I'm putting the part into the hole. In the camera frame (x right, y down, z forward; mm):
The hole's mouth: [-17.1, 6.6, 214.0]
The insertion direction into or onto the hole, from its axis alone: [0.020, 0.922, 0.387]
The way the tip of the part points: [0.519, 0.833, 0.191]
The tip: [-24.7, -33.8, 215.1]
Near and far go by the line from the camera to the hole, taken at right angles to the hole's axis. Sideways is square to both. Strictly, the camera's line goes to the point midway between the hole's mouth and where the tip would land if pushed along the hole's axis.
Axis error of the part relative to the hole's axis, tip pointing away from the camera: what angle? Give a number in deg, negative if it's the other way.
-13
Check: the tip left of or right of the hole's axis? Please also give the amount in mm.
Left, 5.0 mm
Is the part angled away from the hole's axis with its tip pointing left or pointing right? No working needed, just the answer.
Right
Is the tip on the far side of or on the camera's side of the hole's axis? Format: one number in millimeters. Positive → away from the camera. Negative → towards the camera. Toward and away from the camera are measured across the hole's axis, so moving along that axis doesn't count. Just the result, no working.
17.2
